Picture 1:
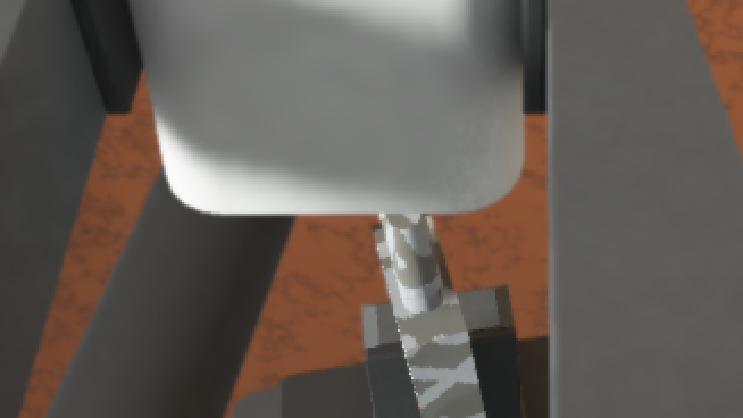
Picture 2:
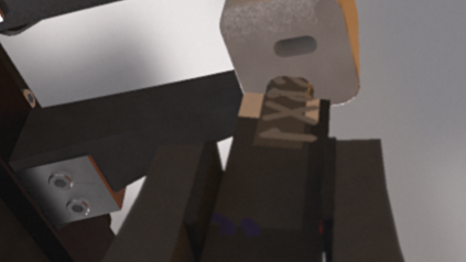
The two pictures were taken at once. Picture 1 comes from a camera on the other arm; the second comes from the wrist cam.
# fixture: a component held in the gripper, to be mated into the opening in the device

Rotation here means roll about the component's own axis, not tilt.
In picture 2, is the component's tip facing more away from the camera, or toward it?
Away

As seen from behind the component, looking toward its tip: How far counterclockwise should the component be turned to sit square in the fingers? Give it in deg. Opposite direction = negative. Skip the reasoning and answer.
8

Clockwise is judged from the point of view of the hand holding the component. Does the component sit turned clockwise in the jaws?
Yes
